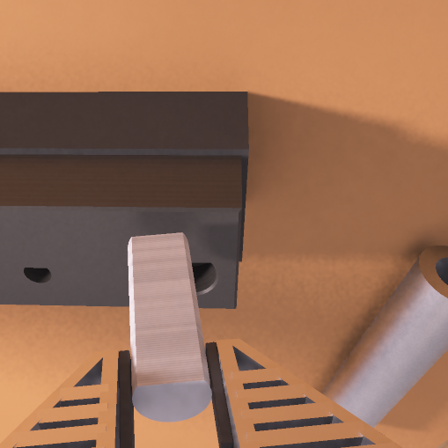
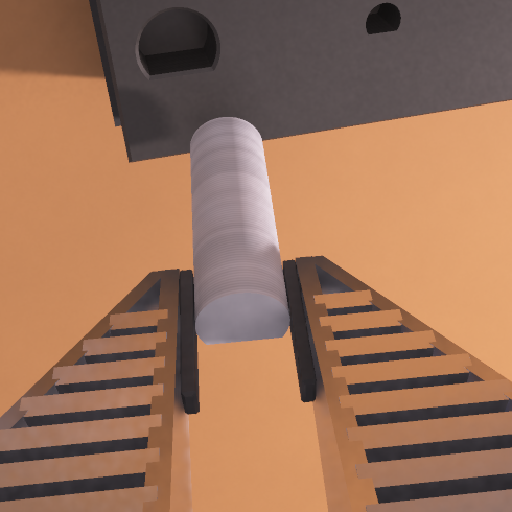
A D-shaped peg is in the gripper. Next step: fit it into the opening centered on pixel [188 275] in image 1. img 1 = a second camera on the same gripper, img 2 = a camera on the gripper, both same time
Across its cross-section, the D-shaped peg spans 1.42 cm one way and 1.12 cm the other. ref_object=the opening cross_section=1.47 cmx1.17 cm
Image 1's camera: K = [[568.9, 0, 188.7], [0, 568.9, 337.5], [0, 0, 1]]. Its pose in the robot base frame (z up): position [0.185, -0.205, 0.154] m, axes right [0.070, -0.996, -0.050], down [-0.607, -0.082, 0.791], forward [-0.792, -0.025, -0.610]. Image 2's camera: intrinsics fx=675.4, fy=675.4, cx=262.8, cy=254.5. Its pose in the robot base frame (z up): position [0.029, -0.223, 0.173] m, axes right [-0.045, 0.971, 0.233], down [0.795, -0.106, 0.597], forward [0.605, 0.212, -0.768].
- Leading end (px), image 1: (158, 249)
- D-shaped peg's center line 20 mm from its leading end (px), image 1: (163, 306)
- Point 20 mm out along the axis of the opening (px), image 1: (184, 335)
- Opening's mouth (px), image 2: (178, 50)
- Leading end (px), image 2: (226, 147)
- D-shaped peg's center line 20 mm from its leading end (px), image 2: (232, 216)
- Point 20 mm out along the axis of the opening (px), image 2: (195, 94)
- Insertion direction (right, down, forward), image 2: [-0.23, -0.60, 0.77]
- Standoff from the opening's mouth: 8.3 mm
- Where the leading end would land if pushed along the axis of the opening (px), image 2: (218, 128)
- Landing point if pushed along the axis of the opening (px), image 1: (161, 225)

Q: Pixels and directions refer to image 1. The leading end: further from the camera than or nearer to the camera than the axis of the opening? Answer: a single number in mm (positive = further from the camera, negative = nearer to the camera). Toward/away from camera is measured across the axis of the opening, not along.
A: -16.5

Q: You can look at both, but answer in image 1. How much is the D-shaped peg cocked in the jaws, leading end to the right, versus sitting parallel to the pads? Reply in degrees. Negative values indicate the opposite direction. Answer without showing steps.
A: 0.0

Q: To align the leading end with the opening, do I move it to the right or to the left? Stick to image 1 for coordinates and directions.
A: Right

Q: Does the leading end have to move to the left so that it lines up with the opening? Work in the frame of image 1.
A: No

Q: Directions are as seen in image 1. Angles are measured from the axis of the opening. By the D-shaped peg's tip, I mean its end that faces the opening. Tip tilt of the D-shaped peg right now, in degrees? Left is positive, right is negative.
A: +7.5°

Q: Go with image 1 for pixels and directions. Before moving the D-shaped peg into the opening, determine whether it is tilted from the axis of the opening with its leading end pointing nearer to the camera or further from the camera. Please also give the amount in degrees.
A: Further, 7.9°

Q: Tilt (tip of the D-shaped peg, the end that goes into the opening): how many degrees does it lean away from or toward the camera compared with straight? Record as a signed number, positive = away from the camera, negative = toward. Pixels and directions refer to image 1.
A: 7.9°
